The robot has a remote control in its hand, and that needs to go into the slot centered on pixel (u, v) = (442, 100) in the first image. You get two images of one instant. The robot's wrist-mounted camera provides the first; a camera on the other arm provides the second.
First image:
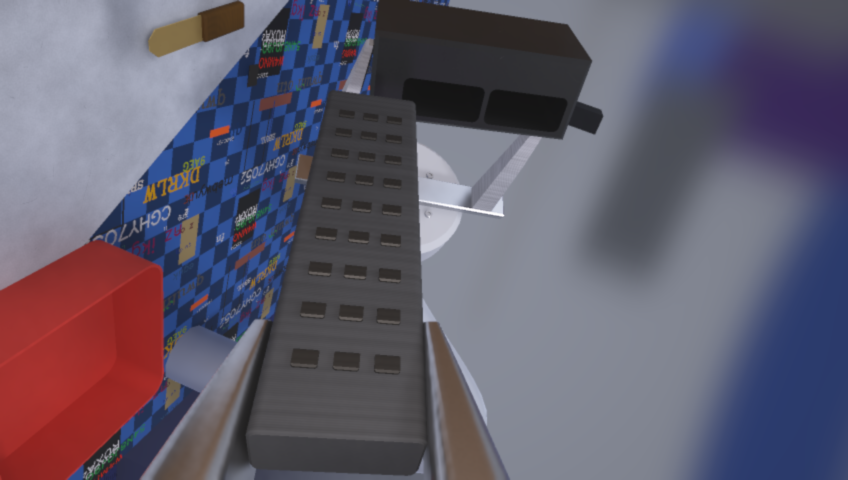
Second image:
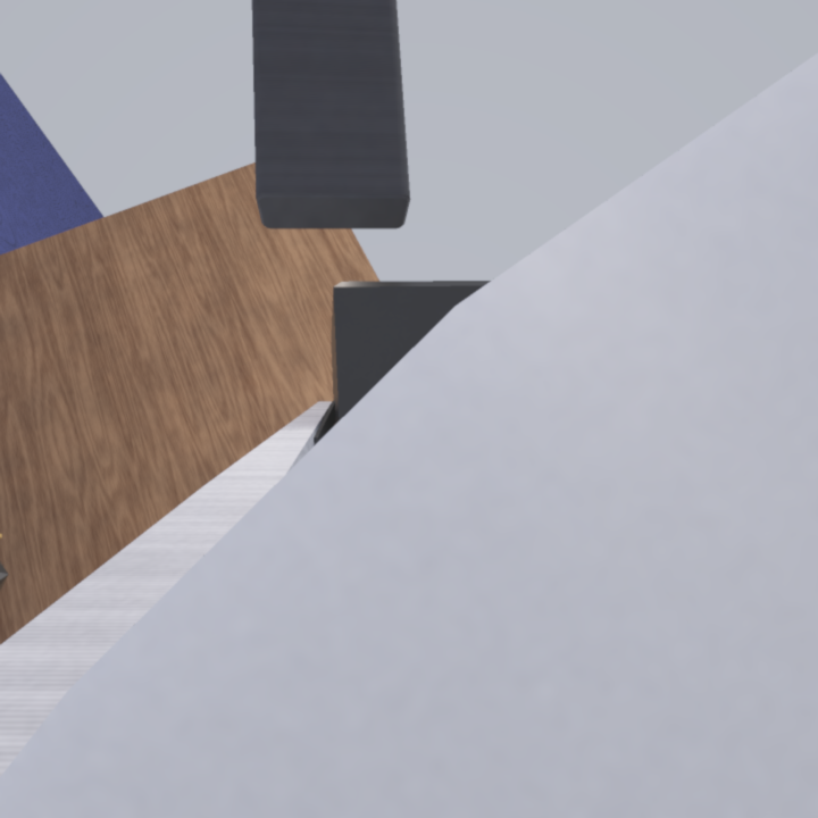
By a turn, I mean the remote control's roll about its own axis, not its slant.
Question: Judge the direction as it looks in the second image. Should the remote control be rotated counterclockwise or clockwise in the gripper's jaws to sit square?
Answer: clockwise
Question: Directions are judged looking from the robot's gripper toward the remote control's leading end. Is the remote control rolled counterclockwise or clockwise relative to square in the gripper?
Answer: clockwise
